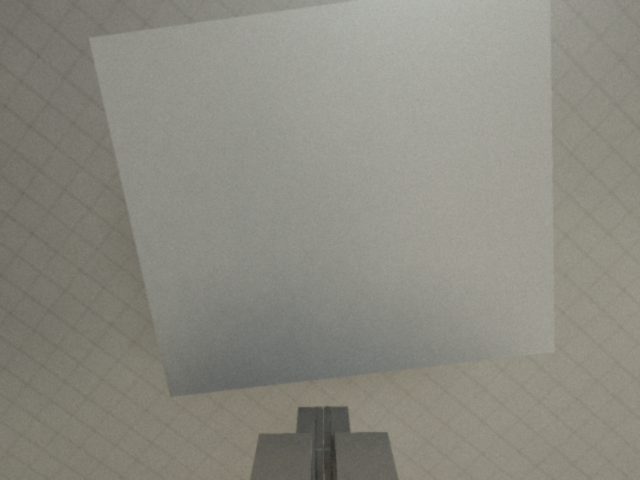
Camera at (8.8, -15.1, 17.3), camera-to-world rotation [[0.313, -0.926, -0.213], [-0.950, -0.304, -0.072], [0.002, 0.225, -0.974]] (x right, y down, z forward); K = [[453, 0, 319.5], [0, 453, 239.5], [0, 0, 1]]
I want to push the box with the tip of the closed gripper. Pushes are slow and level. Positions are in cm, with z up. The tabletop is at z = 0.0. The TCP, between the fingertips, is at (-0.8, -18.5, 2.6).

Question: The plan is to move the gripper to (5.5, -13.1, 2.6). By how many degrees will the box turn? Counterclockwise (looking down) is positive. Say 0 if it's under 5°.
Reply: -27

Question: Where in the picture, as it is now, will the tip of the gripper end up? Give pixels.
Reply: (227, 213)

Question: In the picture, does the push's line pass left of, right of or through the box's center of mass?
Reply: Left of it
